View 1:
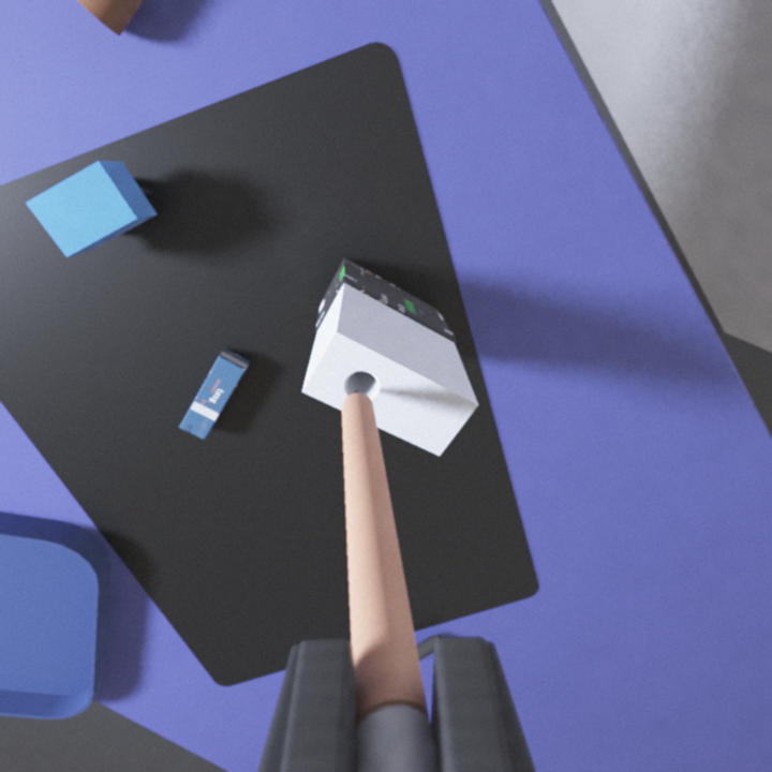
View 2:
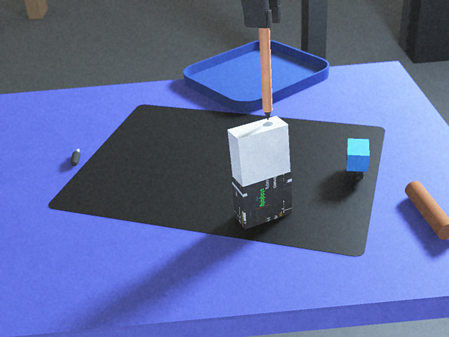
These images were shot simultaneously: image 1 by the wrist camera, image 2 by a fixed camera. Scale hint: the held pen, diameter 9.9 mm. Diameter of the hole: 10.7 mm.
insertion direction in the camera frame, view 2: [0.10, 0.86, 0.49]
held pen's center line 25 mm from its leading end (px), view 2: (267, 98)
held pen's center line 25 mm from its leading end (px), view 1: (359, 426)
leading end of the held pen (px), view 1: (356, 391)
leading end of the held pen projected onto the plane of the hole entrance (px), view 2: (268, 123)
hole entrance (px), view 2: (267, 124)
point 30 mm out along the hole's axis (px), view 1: (360, 435)
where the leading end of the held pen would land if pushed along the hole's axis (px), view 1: (356, 386)

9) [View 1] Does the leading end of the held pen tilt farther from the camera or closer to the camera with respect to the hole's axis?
farther

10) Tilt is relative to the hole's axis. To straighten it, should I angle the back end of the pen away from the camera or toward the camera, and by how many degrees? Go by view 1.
Away from the camera, 4.8 degrees
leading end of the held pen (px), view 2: (268, 120)
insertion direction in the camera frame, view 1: [-0.03, -0.48, 0.88]
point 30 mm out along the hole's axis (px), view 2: (265, 96)
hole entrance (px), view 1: (362, 386)

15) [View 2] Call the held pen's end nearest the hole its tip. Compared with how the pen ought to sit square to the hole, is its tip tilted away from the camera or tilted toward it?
Away from the camera
